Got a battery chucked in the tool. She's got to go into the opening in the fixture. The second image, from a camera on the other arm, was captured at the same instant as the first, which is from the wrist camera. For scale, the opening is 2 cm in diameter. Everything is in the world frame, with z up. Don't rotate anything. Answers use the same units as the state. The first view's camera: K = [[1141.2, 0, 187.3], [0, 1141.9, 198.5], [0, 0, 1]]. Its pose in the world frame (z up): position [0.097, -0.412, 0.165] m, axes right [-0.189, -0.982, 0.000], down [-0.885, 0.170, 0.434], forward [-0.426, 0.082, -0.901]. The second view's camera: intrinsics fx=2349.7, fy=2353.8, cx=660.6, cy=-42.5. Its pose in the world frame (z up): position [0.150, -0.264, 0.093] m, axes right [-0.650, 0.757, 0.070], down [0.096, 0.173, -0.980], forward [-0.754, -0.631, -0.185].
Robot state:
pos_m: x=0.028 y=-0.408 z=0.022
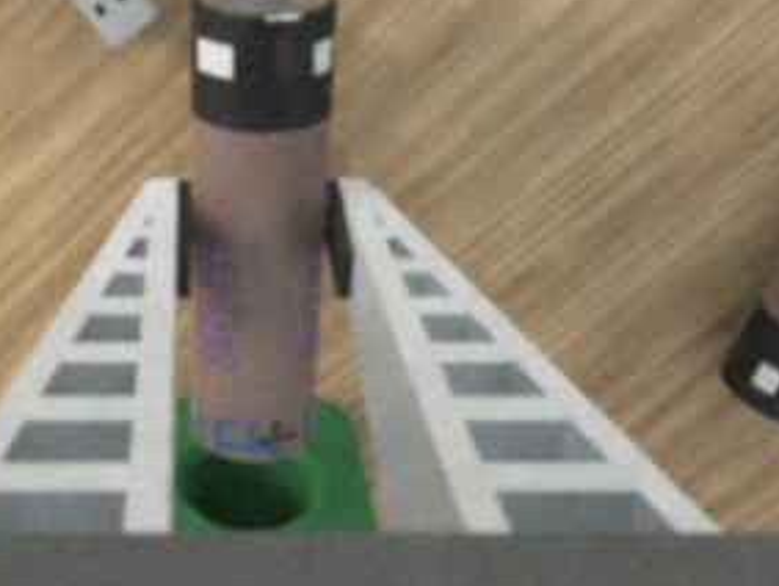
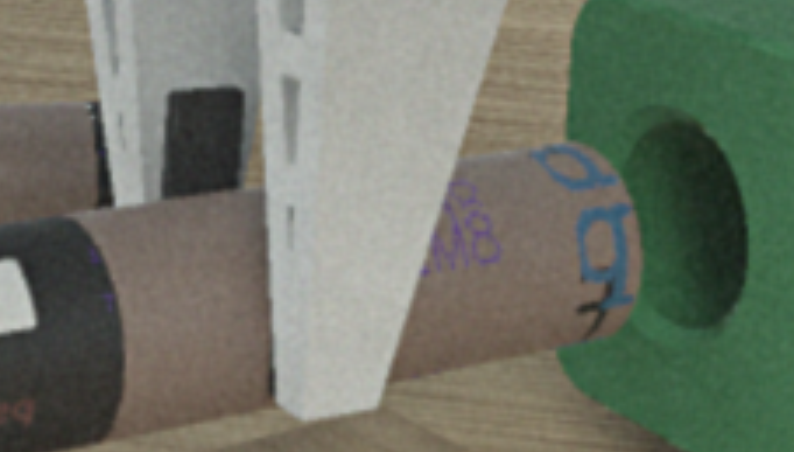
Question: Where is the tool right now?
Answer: x=0.028 y=-0.408 z=0.022
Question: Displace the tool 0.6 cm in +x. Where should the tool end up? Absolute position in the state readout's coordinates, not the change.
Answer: x=0.034 y=-0.408 z=0.022
